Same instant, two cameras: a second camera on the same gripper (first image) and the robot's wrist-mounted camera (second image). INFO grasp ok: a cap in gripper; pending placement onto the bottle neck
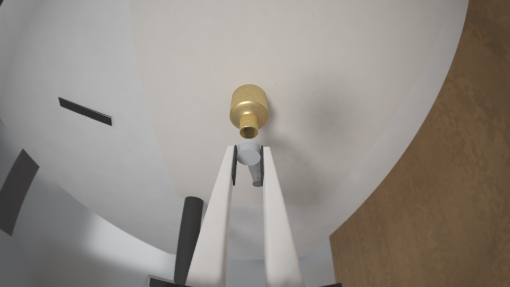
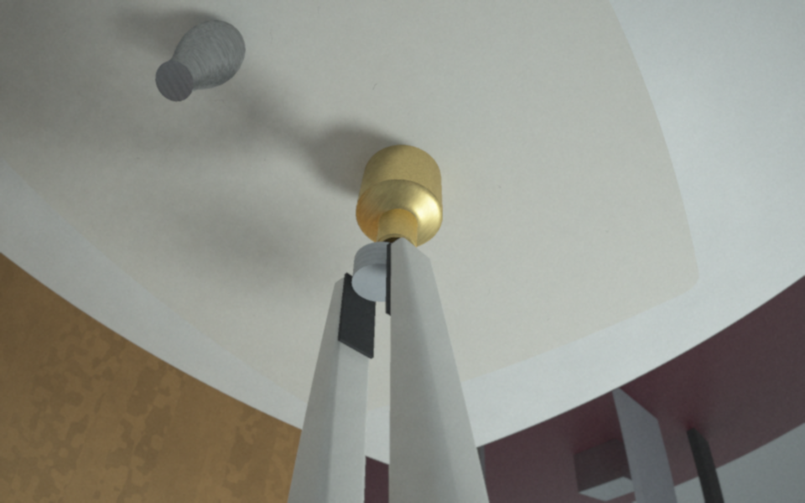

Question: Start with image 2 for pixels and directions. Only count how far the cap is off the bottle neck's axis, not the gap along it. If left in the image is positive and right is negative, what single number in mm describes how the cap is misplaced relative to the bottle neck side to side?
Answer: +5.4 mm

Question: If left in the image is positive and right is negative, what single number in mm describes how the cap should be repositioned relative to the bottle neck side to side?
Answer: -5.4 mm

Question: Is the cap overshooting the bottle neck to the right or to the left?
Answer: left

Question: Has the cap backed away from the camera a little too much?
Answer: No

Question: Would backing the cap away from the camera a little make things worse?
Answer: No

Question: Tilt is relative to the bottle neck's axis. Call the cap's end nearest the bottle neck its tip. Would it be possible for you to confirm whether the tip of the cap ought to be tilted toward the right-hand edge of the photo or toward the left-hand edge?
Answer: It ought to be tilted toward the right-hand edge.

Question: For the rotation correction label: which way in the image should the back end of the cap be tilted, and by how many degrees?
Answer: Left, 4°
